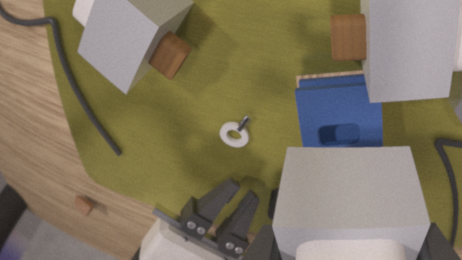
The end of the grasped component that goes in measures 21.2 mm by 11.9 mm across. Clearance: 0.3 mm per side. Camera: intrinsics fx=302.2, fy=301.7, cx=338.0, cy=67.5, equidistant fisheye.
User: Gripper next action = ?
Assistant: Tilt the grasped component's tail end 12° toward the viewer, pivoting on its tip. Twist it 5° anticlockwise, as seen from its tail end. Shift the grasped component 3.4 mm to the left. Then push it straight in.
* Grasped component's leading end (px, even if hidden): (347, 156)
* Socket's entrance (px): (339, 136)
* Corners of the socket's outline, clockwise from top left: (318, 127), (359, 124), (360, 144), (320, 147)
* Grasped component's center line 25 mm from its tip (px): (348, 197)
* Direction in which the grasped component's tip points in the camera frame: [0.00, -0.45, 0.89]
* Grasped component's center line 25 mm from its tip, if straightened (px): (349, 188)
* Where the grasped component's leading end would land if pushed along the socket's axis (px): (345, 135)
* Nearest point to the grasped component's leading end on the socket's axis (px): (339, 157)
